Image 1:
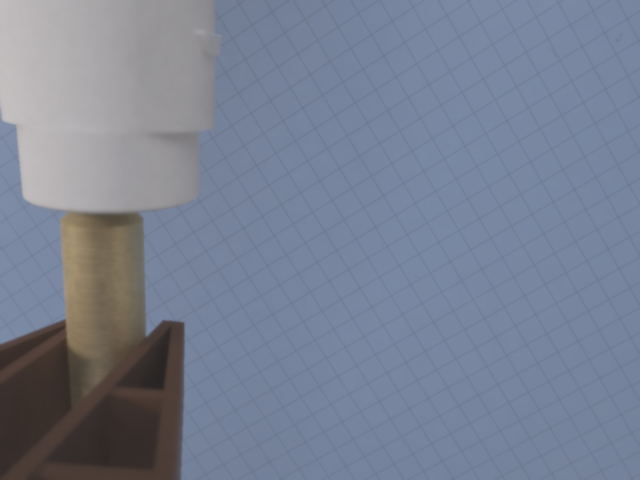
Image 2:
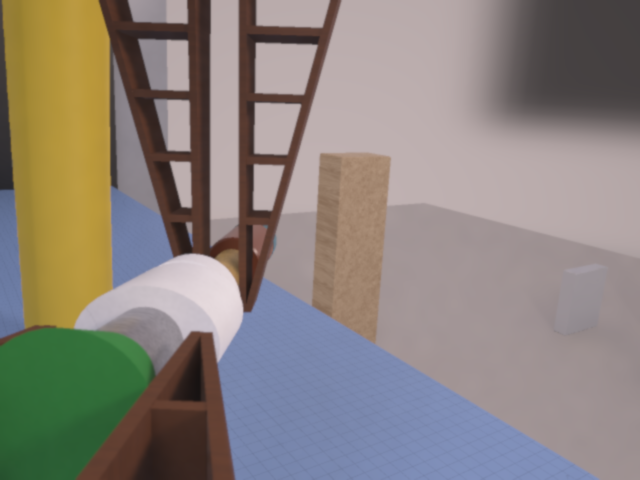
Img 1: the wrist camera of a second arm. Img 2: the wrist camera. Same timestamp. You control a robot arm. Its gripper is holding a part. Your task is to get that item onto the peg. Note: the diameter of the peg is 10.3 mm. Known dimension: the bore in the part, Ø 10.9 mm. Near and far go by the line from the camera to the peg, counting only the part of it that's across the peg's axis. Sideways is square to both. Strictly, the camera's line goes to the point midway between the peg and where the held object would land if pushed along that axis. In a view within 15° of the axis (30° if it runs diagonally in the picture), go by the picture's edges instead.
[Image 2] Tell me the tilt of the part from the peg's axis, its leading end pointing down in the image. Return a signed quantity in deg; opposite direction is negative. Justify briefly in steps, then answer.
Leading end at (194, 299)
50 mm back along its center line: (108, 378)
If it were straight, that would be at (110, 390)
The difference has a component of 12.3 px up in the image
At about 6.61 px/mm, that's 12.3 / 6.61 = 1.9 mm
Its tail end leans asin(1.9 / 50) = 2° that way, so its leading end points down in the image
Answer: 2
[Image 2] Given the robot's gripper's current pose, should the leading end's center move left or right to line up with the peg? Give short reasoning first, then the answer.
Leading end at (194, 299), peg at (204, 298)
Gap along the axis ≈ 2.0 mm
Pushed straight on, it lands at (196, 297)
Its miss has a component of 7.8 px left
Scale that way ≈ 4.26 px/mm
Offset = 7.8 / 4.26 = 1.8 mm
Answer: Right
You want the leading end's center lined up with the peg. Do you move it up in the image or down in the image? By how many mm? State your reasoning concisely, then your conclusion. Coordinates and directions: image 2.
Leading end at (194, 299), peg at (204, 298)
Gap along the axis ≈ 2.0 mm
Pushed straight on, it lands at (196, 297)
Its miss has a component of 0.3 px up in the image
Scale that way ≈ 4.16 px/mm
Offset = 0.3 / 4.16 = 0.1 mm
Answer: Down, 0.1 mm
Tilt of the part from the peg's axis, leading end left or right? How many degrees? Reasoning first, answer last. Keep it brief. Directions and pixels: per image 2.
Leading end at (194, 299)
50 mm back along its center line: (108, 378)
If it were straight, that would be at (110, 390)
The difference has a component of 1.0 px left
At about 6.9 px/mm, that's 1.0 / 6.9 = 0.1 mm
Its tail end leans asin(0.1 / 50) = 0° that way
Answer: 0 deg
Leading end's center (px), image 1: (115, 194)
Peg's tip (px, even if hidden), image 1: (102, 208)
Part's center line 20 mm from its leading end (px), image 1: (108, 31)
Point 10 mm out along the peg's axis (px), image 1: (99, 130)
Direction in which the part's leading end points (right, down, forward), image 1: [-0.06, 0.96, 0.28]
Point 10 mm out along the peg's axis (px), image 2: (193, 310)
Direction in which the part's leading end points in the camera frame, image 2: [0.03, -0.12, 0.99]
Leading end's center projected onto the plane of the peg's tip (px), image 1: (116, 208)
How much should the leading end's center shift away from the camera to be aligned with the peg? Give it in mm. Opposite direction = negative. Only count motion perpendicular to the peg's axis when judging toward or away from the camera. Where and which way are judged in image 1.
0.7
